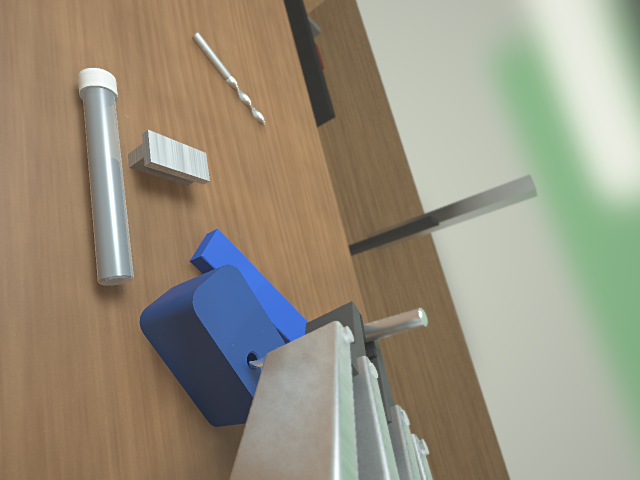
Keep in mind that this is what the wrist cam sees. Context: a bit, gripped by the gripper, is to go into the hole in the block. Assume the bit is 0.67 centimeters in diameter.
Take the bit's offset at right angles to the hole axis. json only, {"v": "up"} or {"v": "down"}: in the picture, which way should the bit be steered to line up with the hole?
{"v": "up"}

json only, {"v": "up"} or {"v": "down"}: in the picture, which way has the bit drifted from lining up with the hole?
{"v": "down"}

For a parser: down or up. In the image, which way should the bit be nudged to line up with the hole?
up

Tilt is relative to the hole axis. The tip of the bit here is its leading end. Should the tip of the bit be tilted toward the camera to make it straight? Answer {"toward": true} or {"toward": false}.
{"toward": false}

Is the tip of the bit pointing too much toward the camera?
Yes

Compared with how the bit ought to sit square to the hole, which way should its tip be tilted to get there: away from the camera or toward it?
Away from the camera

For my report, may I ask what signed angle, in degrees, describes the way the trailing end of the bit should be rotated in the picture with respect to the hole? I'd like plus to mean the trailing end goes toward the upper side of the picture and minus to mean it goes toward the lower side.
-2.5°

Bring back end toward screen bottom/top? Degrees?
Toward screen bottom, 2.5°

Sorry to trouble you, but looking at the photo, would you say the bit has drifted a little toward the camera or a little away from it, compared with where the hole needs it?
toward

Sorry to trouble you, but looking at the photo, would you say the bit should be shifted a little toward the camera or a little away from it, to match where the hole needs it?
away
